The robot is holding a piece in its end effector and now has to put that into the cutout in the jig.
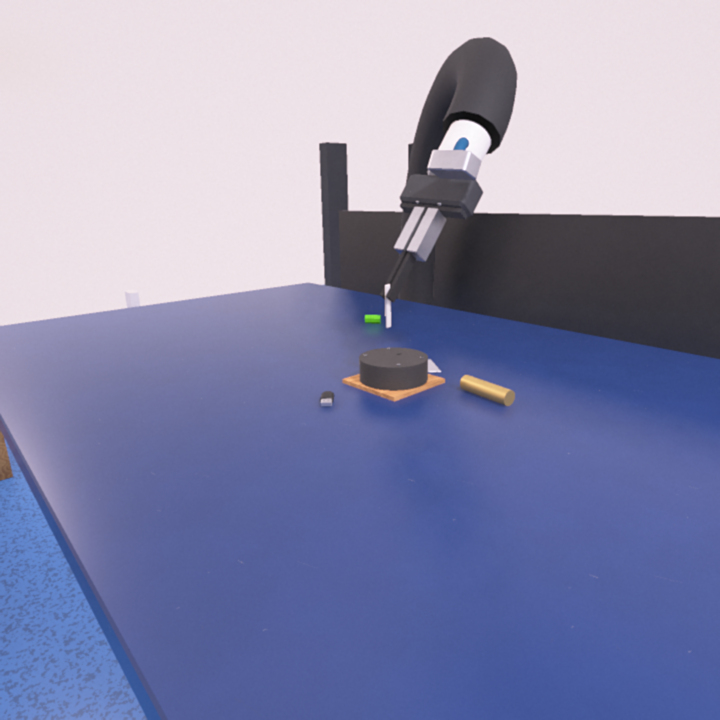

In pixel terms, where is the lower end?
(388, 326)

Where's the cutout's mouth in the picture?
(399, 354)

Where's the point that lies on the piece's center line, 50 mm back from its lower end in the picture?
(387, 288)

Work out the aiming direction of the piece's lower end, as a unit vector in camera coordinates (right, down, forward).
[0.04, 0.91, 0.41]

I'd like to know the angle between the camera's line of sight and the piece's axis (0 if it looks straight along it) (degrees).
69°

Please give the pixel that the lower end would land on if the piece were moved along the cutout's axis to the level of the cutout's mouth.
(388, 354)

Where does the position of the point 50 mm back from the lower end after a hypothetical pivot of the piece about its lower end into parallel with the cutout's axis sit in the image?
(388, 287)

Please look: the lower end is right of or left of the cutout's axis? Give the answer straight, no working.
Left

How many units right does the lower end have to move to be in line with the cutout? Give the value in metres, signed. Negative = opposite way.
0.013

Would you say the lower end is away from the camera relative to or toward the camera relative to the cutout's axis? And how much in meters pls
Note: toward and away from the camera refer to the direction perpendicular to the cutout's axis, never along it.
Hard to tell from this view: somewhere between 0.015 m toward and 0.004 m away. A closer look or another angle would help.

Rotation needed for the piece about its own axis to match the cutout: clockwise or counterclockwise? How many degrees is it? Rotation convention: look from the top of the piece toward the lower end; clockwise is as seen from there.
Unclear from this view: probably between 26° clockwise and 46° counterclockwise. A closer look or another angle would help.
